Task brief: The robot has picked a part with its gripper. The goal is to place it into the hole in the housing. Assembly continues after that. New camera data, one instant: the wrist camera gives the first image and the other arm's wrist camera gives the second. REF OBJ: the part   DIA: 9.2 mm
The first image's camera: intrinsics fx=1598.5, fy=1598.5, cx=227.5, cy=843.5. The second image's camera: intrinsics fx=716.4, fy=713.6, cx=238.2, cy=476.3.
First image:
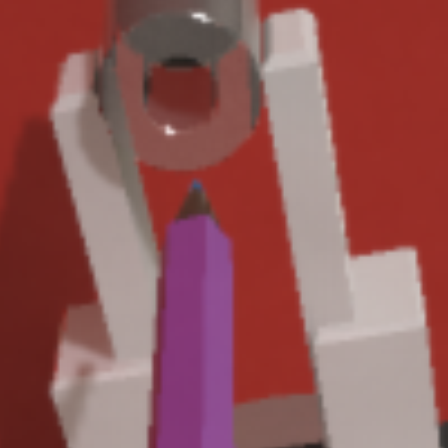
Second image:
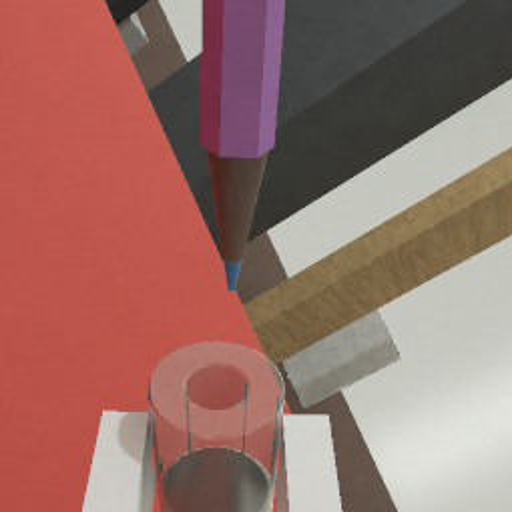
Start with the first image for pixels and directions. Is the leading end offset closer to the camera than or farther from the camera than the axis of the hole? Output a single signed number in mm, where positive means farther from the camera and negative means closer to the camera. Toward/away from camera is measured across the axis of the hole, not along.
0.7
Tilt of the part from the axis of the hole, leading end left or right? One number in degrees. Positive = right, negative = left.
1
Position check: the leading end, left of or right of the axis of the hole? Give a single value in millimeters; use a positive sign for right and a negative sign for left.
2.4
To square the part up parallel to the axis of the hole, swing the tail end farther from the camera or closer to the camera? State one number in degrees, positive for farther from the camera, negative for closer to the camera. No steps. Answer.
9
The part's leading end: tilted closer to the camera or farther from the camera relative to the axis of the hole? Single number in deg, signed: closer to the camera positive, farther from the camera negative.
-9
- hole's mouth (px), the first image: [179, 96]
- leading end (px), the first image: [196, 183]
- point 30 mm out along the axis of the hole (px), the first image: [178, 218]
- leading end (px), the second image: [231, 289]
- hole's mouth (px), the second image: [216, 385]
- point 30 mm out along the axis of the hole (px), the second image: [216, 226]
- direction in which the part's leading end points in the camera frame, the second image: [-0.05, 0.73, 0.69]
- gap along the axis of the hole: 20.6 mm
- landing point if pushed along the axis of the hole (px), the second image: [229, 391]
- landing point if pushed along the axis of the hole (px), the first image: [196, 101]
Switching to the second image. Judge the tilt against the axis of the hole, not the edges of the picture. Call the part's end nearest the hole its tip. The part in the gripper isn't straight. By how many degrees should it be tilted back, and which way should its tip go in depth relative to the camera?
9°, tip away from the camera
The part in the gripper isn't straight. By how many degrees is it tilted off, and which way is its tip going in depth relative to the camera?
9°, tip toward the camera
